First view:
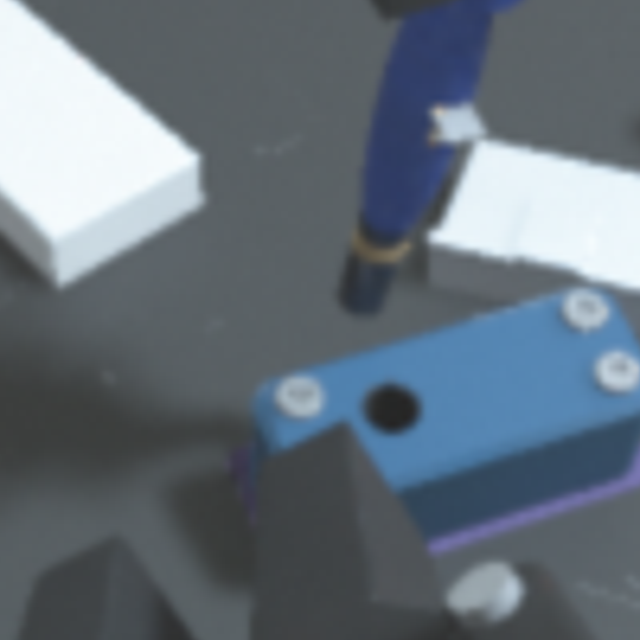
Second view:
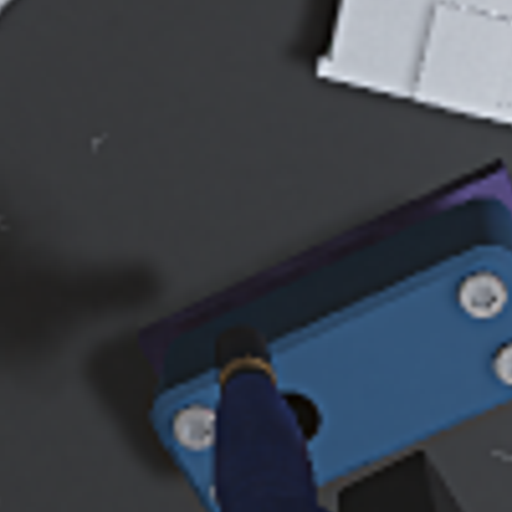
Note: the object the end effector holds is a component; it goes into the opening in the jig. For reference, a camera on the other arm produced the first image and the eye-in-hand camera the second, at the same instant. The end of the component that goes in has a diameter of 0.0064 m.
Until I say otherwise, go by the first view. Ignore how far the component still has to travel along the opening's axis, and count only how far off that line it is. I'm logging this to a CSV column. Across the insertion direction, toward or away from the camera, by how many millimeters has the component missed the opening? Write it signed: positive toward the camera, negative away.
-12

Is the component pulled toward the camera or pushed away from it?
pushed

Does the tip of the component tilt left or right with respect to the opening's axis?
Left

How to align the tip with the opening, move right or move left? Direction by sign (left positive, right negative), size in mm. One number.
-5

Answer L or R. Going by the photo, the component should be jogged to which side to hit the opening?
R

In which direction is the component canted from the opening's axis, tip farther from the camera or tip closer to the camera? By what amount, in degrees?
Closer, 3°

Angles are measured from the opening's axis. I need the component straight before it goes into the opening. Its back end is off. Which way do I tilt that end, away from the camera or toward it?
Toward the camera.
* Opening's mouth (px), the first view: (391, 408)
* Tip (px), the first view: (360, 298)
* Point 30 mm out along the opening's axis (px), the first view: (410, 267)
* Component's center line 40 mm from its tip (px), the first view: (430, 80)
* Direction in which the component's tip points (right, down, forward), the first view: [-0.21, 0.55, 0.81]
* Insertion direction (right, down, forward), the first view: [-0.08, 0.52, 0.85]
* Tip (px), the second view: (241, 349)
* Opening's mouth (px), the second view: (289, 419)
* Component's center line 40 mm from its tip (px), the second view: (265, 486)
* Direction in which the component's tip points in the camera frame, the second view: [-0.16, -0.40, 0.90]
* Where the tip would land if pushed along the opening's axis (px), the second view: (244, 330)
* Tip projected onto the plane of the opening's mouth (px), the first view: (357, 324)

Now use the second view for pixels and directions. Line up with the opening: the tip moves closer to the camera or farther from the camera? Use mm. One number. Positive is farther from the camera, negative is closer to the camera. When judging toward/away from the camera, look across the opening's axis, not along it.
11
